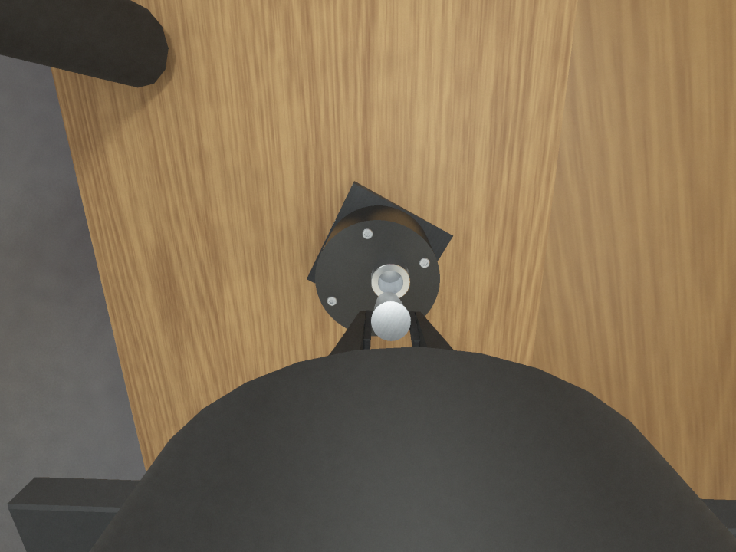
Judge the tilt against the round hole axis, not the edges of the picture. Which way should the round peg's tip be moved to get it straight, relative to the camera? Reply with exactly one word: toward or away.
toward

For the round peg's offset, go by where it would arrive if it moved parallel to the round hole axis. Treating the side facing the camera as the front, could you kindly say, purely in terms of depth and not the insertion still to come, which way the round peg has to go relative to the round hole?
Toward the front

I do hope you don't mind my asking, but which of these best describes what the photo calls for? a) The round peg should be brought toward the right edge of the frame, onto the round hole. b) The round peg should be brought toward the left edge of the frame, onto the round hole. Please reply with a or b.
a

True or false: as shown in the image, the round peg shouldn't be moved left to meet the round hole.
True

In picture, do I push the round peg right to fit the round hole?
Yes
